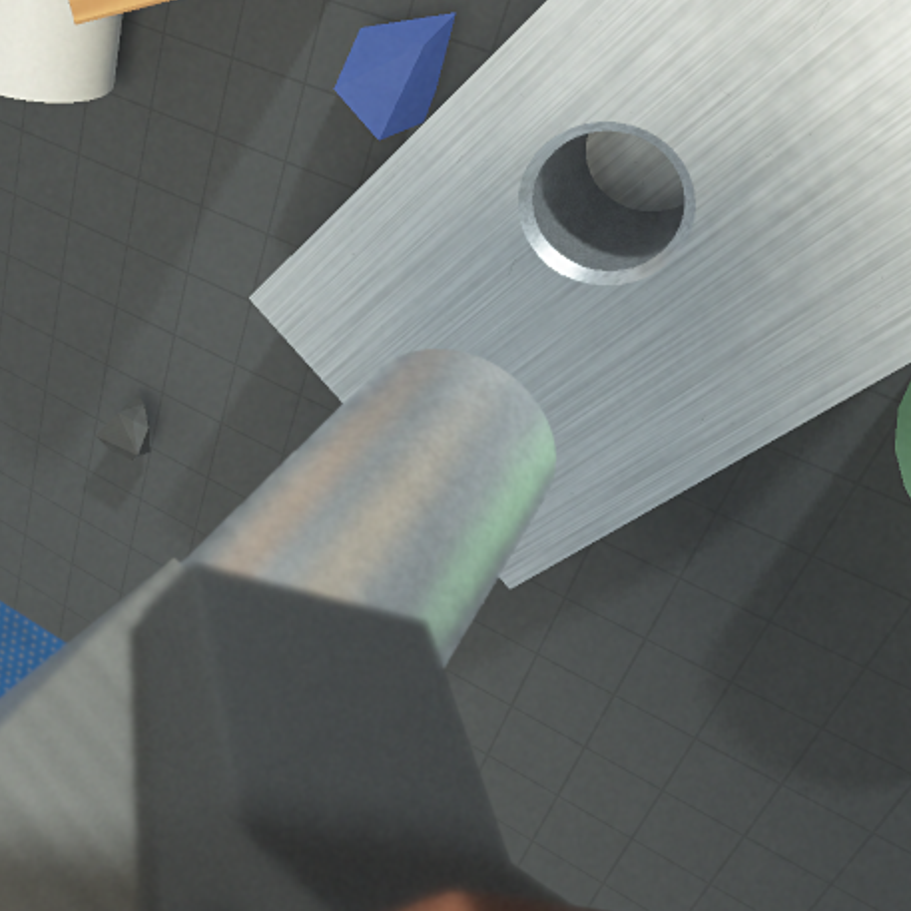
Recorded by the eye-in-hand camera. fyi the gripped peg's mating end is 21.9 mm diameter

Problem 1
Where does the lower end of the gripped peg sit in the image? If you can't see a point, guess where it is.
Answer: [454, 438]
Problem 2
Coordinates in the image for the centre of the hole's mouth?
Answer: [603, 205]
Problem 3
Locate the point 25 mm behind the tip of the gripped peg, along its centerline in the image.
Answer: [361, 556]
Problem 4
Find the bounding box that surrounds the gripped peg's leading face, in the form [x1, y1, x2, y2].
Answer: [370, 355, 546, 518]
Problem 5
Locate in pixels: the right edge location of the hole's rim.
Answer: [680, 219]
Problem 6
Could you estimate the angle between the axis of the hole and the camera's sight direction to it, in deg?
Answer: 20
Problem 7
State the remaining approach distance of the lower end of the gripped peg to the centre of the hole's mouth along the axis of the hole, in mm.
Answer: 79 mm
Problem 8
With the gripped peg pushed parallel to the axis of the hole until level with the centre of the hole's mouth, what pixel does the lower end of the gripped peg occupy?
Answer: [622, 226]
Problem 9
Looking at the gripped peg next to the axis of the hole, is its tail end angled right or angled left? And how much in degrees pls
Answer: 0 degrees
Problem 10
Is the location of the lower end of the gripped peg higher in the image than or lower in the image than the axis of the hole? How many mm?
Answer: 3 mm lower
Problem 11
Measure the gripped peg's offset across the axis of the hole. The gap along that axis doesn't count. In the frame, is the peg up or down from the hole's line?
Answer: It's down from the line in the frame.
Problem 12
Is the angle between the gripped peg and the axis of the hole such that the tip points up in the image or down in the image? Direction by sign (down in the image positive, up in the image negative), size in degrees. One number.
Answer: 0
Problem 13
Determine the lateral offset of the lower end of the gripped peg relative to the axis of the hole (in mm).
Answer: 5
